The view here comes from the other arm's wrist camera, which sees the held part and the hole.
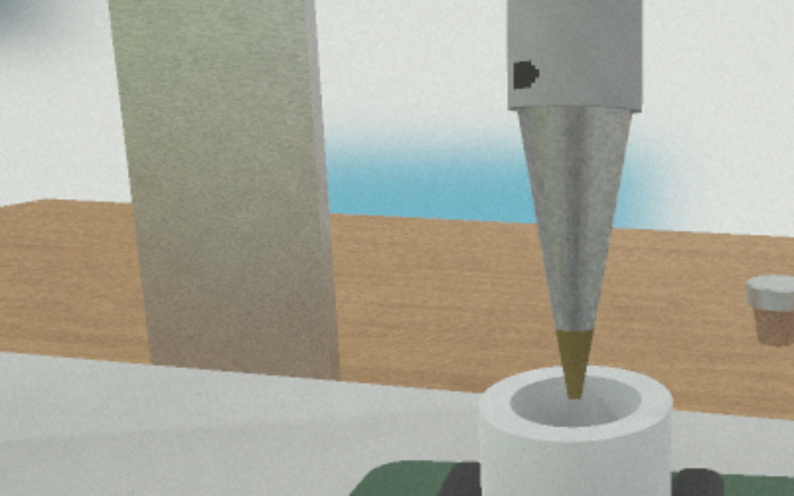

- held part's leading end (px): (574, 398)
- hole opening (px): (576, 399)
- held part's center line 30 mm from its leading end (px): (575, 53)
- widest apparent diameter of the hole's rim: 131 px
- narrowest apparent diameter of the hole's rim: 51 px
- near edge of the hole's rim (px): (576, 427)
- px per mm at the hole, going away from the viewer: 4.2
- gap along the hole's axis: 1.6 mm
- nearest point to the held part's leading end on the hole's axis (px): (576, 383)
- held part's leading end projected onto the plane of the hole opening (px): (574, 415)
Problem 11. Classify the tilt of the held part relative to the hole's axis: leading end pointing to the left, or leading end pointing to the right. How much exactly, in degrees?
left, 1°
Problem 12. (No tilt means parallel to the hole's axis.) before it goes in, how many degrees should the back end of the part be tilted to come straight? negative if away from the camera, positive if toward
+9°
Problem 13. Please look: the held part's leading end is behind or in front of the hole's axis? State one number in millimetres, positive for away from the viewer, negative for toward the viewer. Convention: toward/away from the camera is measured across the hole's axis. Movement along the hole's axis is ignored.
-3.5
